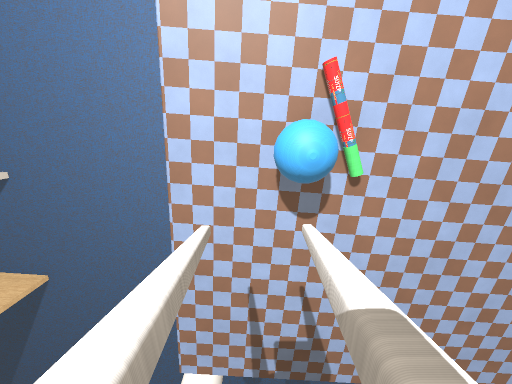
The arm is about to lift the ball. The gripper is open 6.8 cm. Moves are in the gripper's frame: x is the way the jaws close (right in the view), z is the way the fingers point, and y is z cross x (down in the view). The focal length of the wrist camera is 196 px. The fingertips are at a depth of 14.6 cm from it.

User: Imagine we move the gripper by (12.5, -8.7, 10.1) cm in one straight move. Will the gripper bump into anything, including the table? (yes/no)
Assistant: yes

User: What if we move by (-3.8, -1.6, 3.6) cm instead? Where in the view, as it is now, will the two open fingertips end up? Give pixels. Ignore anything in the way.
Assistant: (176, 195) and (252, 194)

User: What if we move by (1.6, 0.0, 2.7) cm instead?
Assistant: (236, 214) and (314, 213)
